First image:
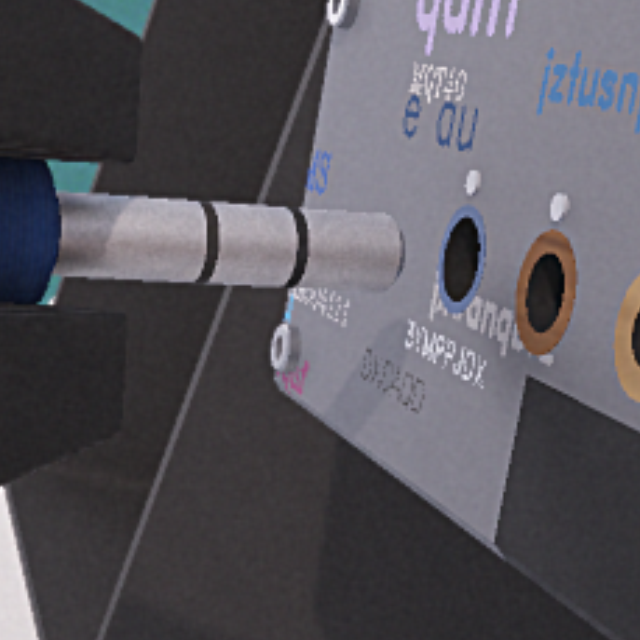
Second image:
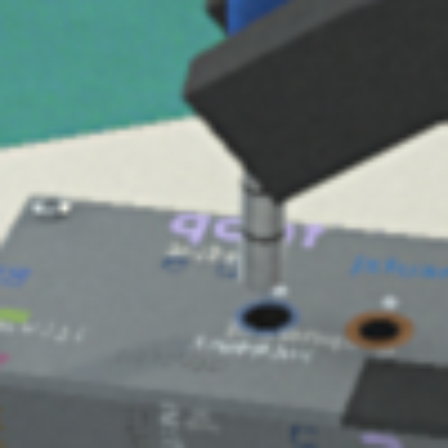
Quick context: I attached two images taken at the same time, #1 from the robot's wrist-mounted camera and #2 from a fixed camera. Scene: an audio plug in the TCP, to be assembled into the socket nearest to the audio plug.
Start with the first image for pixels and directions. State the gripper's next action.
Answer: Swing the audio plug's tail end 4 degrees up in the image and 5 degrees farther from the camera, pivoting on its leading end. Shift the audio plug 1 mm closer to the camera. Then guide it straight in.
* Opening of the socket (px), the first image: (461, 259)
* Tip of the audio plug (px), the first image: (393, 254)
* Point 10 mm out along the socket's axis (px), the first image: (349, 244)
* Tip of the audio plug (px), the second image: (261, 282)
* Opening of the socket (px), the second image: (267, 317)
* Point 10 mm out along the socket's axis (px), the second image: (263, 255)
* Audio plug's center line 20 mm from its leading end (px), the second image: (265, 162)
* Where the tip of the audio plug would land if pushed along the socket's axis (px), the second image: (263, 318)
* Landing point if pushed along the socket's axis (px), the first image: (458, 262)
